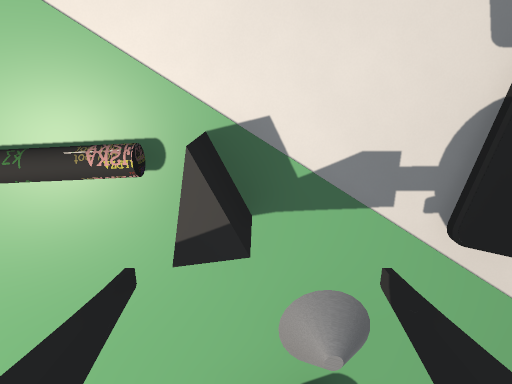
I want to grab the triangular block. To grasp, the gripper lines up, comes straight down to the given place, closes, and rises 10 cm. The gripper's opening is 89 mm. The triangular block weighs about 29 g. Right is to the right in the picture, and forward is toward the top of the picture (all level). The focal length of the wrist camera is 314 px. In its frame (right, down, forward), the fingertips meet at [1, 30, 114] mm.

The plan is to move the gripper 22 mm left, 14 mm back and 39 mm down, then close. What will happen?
The fingers miss it, and close on air.

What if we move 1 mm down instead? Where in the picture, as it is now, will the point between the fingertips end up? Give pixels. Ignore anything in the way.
[258, 275]

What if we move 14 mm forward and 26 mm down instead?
[256, 213]
